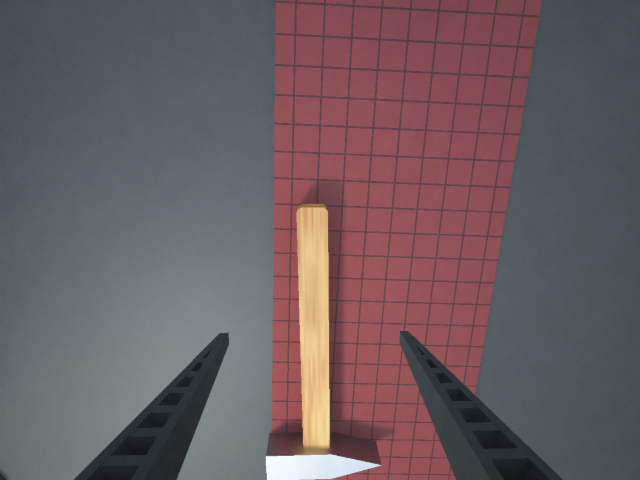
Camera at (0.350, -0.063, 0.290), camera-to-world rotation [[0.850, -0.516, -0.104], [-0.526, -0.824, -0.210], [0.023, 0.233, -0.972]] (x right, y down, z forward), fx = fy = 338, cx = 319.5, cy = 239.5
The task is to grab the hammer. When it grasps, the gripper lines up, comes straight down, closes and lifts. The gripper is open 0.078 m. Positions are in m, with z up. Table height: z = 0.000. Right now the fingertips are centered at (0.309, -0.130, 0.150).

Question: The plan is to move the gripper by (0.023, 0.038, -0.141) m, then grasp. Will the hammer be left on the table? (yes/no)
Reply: yes

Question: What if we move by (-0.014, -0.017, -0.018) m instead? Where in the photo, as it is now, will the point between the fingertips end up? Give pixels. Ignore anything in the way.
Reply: (308, 358)

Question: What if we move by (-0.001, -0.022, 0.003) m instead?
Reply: (337, 377)

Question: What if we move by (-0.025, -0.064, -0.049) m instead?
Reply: (333, 393)

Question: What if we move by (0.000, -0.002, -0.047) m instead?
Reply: (315, 299)

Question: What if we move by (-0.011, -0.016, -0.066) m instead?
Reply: (313, 312)

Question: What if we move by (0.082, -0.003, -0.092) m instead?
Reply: (416, 216)

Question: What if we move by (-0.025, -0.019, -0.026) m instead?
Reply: (294, 362)

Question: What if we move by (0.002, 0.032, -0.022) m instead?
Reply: (284, 263)
